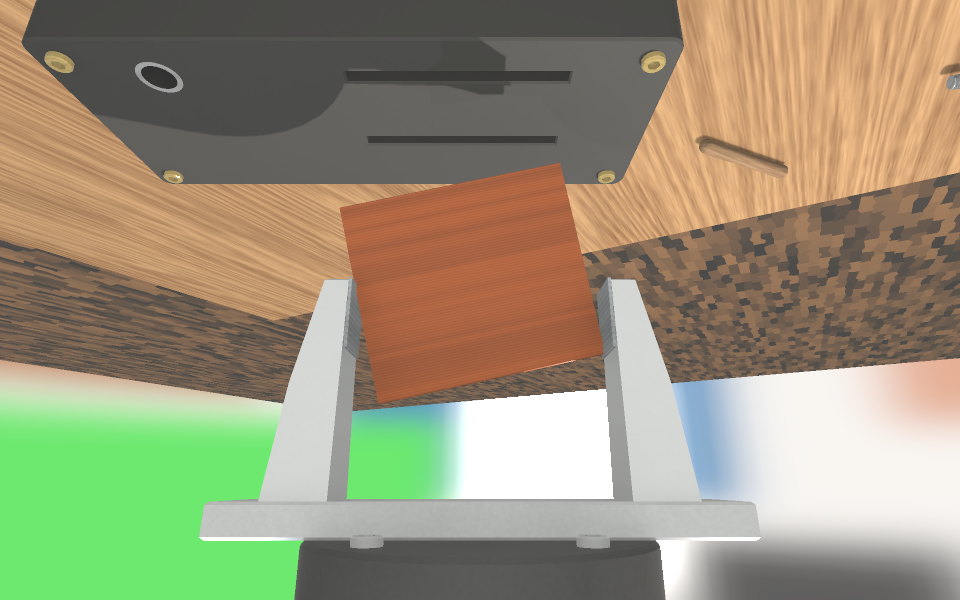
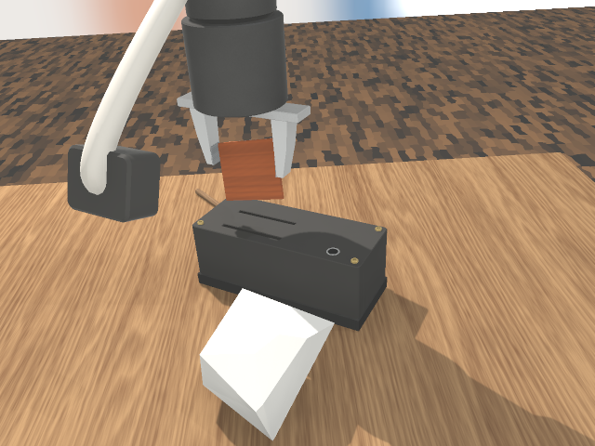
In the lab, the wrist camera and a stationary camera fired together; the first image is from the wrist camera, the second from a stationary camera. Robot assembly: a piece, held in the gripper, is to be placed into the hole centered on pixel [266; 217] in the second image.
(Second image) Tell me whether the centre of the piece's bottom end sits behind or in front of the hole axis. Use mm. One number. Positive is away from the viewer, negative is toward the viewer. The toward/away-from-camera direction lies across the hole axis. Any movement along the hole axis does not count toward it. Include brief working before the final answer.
The second image: leading end at (254, 199), hole at (266, 217)
The first image: leading end at (450, 186), hole at (461, 140)
Let g be the gap along the axis, d the offset away from the second image's camera, and s the offset to the right in the second image
s ≈ -7.7 mm
In the second image it looks 13.2 mm out along the axis: 0.87 g + 0.49 d + 0.01 s = 13.2
In the first image it looks -2.1 mm across the axis (right is positive): 0.59 d - 0.81 s = -2.1
Solving: g = 23.2 mm, d = -14.1 mm
Answer: -14.1

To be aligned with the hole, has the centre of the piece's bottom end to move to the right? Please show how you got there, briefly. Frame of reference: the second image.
Leading end at (254, 199), hole at (266, 217)
Gap along the axis ≈ 23.3 mm
Pushed straight in, it lands at (257, 227)
Its miss has a component of 10.4 px to the left
Scale that way ≈ 1.35 px/mm
Offset = 10.4 / 1.35 = 7.7 mm
Answer: yes

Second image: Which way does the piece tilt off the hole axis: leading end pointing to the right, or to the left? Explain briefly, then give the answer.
Leading end at (254, 199)
30 mm back along its center line: (248, 157)
If it were straight, that would be at (250, 160)
The difference has a component of 2.1 px to the left
At about 1.45 px/mm, that's 2.1 / 1.45 = 1.4 mm
Its tail end leans asin(1.4 / 30) = 3° that way, so its leading end points to the right
Answer: right

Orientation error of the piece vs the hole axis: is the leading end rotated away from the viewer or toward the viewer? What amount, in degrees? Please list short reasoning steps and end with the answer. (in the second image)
If it were straight, the piece would be seen about 62° from end-on
It's seen about 81° from end-on
Its tail end leans 81 - 62 = 19° away from the viewer, so its leading end points toward the viewer
Answer: toward, 19°

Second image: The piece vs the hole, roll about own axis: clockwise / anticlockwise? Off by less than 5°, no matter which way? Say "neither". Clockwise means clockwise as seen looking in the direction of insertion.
neither

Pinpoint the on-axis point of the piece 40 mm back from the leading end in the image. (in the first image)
(490, 369)

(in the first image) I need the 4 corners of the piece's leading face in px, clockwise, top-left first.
(339, 207), (560, 162), (558, 166), (342, 210)

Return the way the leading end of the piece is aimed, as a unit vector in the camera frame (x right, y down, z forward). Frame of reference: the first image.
[-0.21, -0.97, 0.09]

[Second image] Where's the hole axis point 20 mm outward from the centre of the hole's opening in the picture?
(264, 193)

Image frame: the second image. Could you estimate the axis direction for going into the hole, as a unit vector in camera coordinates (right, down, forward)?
[0.05, 0.86, 0.51]

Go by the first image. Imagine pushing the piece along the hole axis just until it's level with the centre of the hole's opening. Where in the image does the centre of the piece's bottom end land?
(452, 97)

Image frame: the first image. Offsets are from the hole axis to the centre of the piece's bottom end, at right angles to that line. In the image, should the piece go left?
No

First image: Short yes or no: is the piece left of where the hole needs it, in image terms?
Yes
